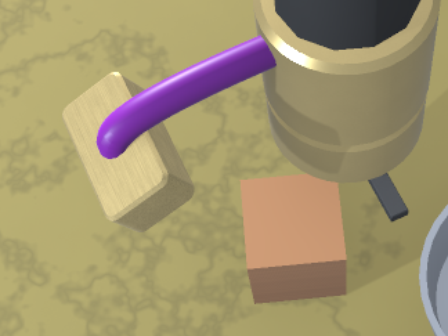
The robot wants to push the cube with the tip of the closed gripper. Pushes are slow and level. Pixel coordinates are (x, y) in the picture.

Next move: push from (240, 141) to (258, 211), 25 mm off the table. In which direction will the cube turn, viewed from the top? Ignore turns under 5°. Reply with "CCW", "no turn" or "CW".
CCW

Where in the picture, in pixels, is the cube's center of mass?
(294, 238)
